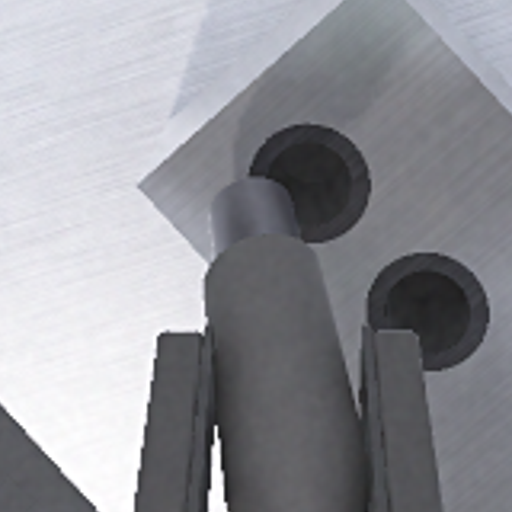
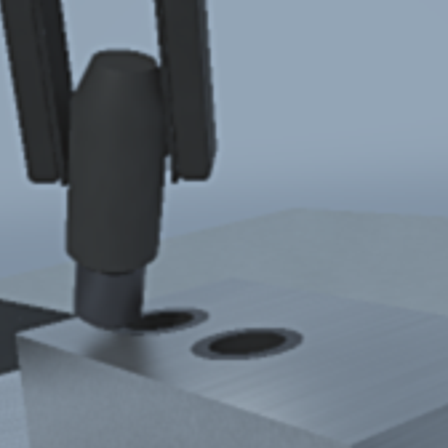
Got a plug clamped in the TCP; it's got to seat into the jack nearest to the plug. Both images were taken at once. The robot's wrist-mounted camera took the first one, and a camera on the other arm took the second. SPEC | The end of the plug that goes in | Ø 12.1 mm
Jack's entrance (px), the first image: (309, 183)
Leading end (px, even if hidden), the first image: (249, 201)
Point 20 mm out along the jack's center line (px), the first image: (302, 255)
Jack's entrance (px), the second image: (159, 321)
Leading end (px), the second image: (107, 316)
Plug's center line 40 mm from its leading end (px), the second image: (121, 106)
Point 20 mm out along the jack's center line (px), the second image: (147, 210)
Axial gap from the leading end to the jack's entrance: 2 mm
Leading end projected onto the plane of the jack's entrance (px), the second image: (108, 327)
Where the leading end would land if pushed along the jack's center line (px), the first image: (250, 195)

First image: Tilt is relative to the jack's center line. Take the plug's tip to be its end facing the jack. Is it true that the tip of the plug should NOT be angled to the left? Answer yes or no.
yes

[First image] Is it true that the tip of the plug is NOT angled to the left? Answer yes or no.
no

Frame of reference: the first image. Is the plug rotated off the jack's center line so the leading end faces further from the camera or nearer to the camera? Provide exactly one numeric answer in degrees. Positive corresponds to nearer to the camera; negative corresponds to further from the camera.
+16

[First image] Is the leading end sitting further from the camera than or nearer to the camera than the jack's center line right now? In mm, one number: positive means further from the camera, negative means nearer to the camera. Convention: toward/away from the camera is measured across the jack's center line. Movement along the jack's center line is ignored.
+3

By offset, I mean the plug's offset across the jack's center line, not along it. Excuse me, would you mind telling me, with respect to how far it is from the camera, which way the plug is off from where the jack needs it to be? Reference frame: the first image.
Too far from the camera
